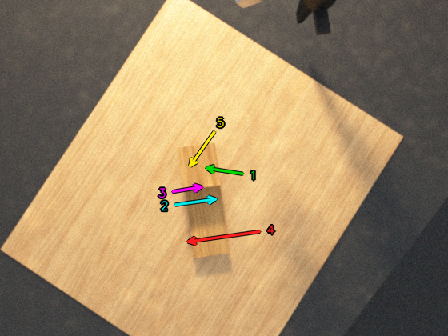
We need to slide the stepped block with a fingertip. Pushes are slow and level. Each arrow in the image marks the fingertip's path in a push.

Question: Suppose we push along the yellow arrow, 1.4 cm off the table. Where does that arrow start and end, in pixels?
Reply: From (214, 132) to (190, 165)

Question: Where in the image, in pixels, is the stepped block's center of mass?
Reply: (202, 186)

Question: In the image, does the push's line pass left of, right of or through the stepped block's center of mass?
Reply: Left of it

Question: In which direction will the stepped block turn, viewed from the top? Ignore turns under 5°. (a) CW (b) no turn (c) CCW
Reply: c
